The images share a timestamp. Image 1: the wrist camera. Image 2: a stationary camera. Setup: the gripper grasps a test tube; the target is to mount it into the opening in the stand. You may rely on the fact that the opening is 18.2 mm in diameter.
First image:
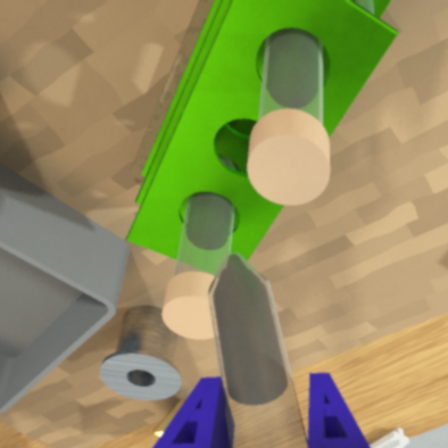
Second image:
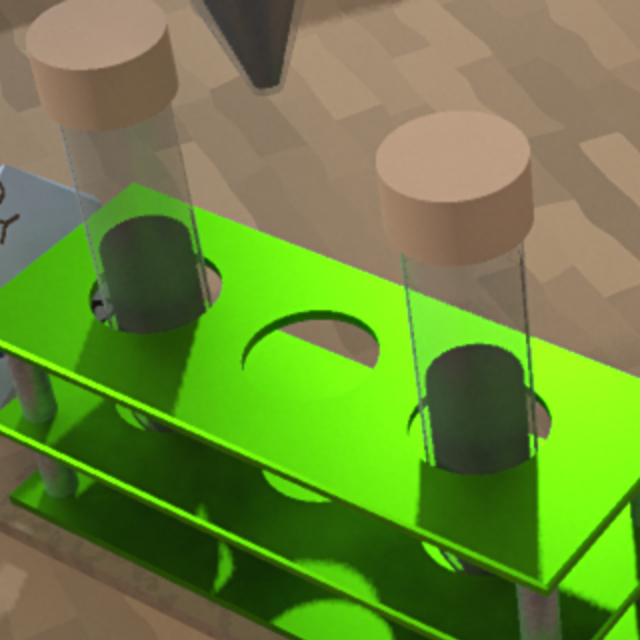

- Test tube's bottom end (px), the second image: [268, 90]
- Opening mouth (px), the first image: [247, 149]
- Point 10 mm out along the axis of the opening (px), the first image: [244, 172]
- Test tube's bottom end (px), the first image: [232, 257]
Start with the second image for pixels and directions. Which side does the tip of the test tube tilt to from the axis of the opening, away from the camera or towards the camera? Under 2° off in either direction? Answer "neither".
Towards
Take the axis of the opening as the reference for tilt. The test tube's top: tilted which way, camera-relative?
Away from the camera.
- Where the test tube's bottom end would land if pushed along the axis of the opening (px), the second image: [313, 359]
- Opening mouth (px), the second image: [310, 354]
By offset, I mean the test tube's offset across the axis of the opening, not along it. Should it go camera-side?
No.
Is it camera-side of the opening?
Yes.
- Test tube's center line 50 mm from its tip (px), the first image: [265, 422]
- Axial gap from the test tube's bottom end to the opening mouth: 41.5 mm
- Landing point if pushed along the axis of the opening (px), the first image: [243, 150]
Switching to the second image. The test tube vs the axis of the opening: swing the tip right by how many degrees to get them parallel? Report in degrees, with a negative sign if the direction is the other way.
-1
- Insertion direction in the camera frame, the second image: [0.06, 0.72, 0.70]
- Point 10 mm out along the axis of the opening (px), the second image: [300, 295]
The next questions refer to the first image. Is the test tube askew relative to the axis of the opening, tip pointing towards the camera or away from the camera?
Away
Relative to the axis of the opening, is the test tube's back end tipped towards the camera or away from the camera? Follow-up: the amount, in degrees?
Towards, 6°
